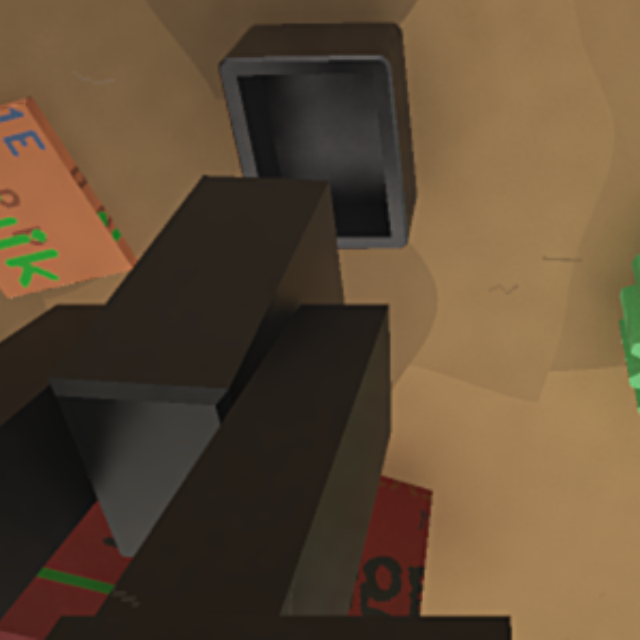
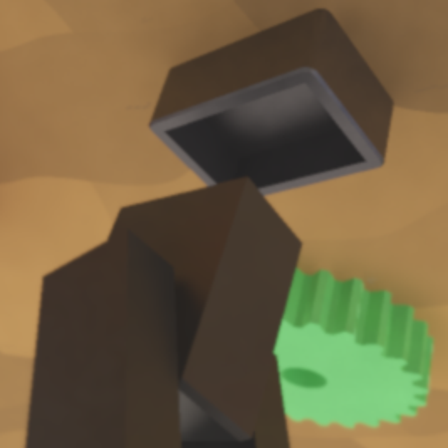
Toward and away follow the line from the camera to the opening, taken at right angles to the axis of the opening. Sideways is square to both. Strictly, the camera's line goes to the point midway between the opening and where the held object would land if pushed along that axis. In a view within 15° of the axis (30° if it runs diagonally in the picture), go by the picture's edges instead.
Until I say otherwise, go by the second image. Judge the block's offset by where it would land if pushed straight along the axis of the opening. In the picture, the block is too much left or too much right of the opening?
Too much left

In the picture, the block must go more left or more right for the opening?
More right

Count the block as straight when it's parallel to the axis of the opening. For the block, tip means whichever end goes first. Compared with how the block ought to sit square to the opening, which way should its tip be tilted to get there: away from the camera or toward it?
Toward it

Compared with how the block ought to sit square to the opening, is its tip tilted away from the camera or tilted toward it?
Away from the camera

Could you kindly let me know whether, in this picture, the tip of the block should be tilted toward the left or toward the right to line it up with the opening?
The tip should be tilted toward the left.

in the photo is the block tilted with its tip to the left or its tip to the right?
right

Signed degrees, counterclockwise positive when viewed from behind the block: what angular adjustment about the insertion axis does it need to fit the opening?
+1.5

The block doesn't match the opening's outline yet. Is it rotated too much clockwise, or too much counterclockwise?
It's rotated too much clockwise.

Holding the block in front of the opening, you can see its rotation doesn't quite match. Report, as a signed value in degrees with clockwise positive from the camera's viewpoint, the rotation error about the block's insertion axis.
+1.5 degrees

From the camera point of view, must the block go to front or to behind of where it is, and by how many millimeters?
To front, 2 mm
